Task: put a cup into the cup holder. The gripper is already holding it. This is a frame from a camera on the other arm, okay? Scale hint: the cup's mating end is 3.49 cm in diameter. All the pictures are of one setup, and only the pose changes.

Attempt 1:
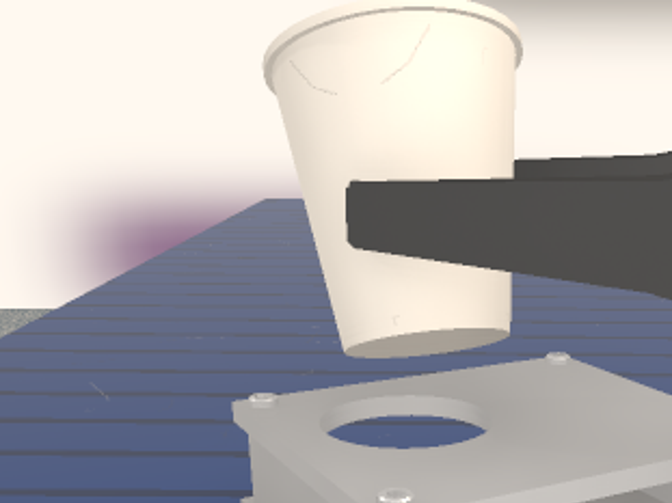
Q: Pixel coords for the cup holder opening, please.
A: [406, 419]

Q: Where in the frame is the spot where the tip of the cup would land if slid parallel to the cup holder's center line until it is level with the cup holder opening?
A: [428, 416]

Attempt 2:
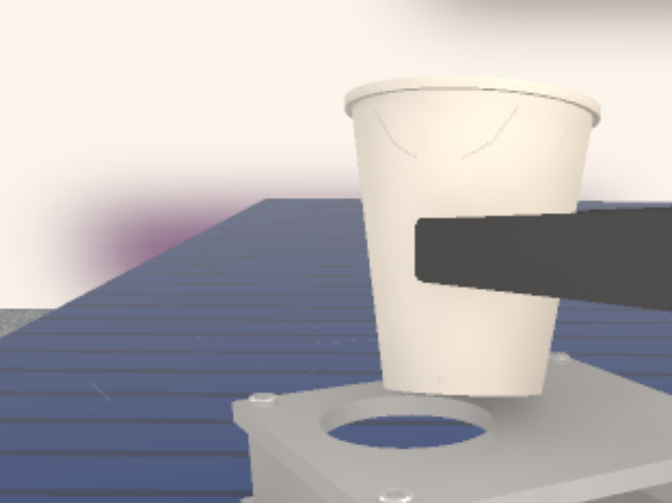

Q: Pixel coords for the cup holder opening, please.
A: [406, 419]

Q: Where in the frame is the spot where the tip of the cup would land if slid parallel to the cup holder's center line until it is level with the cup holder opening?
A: [462, 406]
